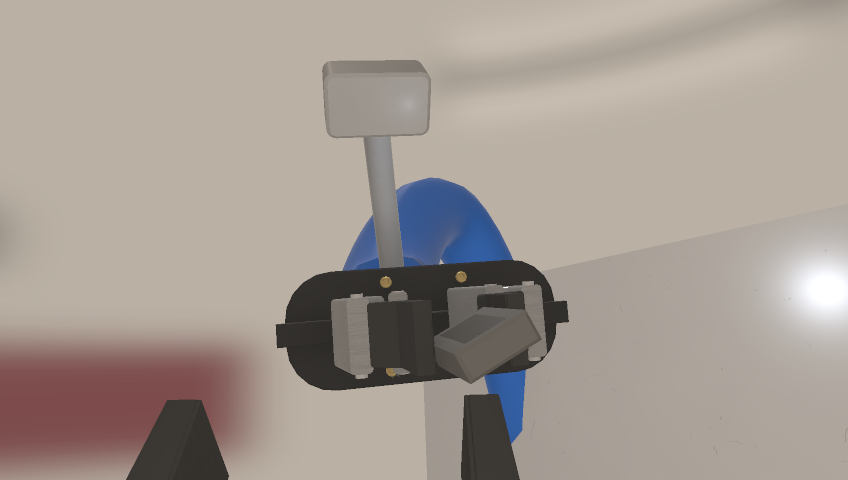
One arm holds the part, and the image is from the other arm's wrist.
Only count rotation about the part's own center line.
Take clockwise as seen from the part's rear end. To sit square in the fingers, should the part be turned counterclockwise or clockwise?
Counterclockwise
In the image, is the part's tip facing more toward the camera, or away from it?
Toward
